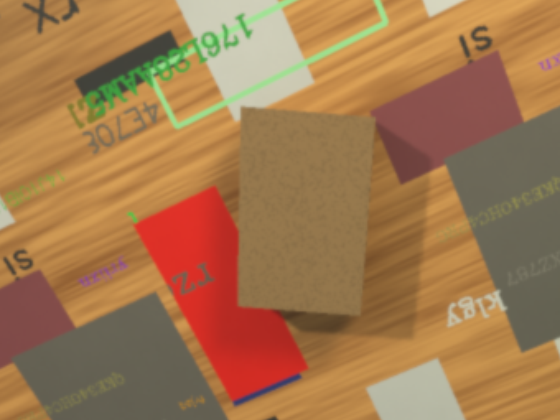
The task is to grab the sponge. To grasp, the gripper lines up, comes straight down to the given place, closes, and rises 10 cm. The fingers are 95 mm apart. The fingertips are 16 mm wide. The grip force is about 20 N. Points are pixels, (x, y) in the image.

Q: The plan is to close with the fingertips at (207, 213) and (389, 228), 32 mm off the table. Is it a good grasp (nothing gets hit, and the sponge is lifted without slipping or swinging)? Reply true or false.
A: false
